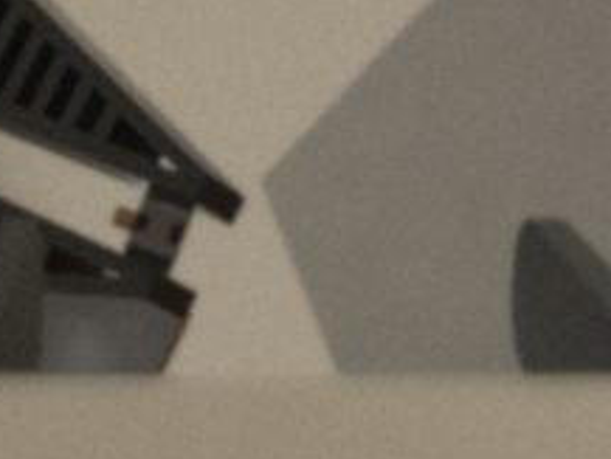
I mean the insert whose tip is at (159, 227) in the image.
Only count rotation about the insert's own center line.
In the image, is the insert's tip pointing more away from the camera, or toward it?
Toward
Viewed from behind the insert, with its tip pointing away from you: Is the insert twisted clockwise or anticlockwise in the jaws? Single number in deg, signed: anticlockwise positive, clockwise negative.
-6
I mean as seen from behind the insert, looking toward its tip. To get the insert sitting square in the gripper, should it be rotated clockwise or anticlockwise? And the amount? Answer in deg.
Anticlockwise, 6°
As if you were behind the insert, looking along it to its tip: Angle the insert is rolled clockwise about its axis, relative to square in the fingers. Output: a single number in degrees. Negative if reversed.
6
